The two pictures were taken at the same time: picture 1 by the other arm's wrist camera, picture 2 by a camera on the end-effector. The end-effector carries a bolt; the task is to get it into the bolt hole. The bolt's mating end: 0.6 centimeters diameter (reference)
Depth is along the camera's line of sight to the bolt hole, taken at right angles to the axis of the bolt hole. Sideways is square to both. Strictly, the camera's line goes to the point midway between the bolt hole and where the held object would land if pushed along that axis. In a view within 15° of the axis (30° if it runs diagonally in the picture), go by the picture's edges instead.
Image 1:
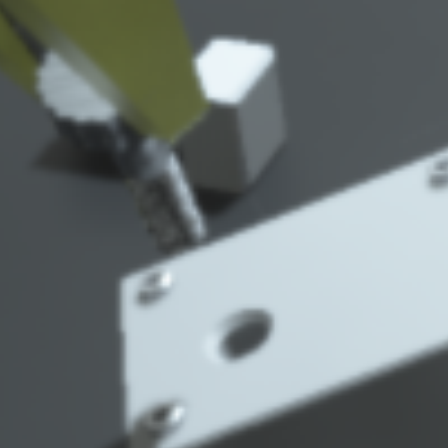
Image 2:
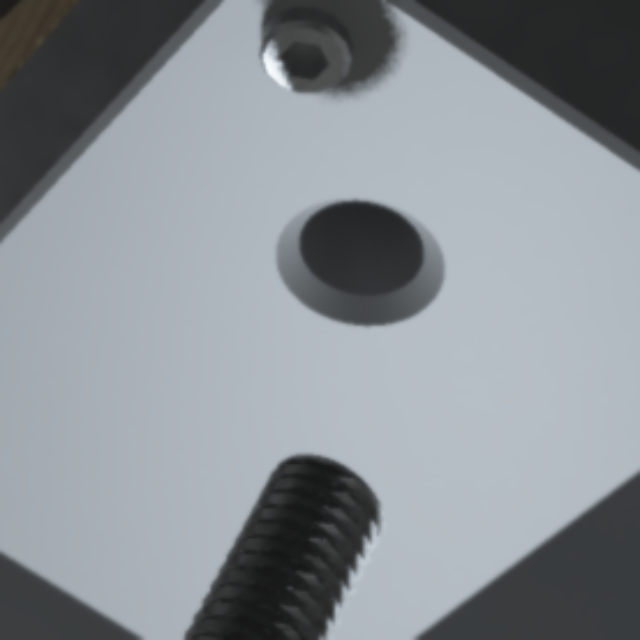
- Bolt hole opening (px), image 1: [239, 335]
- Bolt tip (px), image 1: [179, 237]
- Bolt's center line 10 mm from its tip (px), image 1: [154, 179]
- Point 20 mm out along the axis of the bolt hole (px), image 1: [161, 212]
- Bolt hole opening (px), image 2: [359, 263]
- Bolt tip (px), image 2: [328, 497]
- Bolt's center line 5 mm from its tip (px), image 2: [289, 576]
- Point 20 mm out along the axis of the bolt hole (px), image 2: [327, 560]
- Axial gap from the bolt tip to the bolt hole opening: 16 mm
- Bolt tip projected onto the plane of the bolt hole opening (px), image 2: [354, 265]
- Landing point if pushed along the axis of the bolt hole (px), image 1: [241, 334]
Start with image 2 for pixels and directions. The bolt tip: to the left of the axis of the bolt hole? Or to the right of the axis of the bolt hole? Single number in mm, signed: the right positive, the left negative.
0
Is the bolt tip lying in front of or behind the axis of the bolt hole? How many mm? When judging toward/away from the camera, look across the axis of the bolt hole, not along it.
0 mm
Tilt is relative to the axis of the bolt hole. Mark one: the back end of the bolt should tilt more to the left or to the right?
right
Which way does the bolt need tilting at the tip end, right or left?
Left
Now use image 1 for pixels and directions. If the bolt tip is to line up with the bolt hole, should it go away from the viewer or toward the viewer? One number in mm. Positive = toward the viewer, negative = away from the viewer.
0
